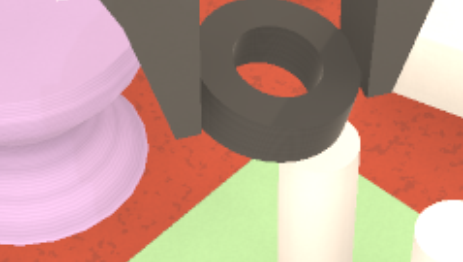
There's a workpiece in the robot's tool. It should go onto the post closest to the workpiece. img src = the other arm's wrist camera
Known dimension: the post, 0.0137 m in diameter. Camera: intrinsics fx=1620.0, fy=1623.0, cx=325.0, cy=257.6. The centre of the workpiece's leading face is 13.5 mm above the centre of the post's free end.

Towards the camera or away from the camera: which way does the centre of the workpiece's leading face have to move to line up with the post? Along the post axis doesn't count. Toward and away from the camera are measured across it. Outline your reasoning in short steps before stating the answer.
Leading end at [265, 97], post at [319, 142]
Gap along the axis ≈ 13.5 mm
Pushed straight on, it lands at [265, 153]
Its miss has a component of 13.1 px towards the camera
Scale that way ≈ 4.43 px/mm
Offset = 13.1 / 4.43 = 3.0 mm
=> away

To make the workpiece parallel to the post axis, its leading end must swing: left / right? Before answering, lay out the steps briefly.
Leading end at [265, 97]
10 mm back along its center line: [279, 55]
If it were straight, that would be at [266, 52]
The difference has a component of 13.8 px right
At about 6.43 px/mm, that's 13.8 / 6.43 = 2.1 mm
Its back end leans asin(2.1 / 10) = 12° that way, so its leading end points left
=> right

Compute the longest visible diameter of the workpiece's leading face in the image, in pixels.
168

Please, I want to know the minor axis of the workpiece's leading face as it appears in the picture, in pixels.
123

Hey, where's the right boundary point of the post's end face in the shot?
[360, 143]

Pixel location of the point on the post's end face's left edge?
[279, 141]

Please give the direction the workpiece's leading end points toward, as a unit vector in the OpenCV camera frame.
[-0.24, 0.57, 0.79]

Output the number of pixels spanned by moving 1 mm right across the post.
5.9
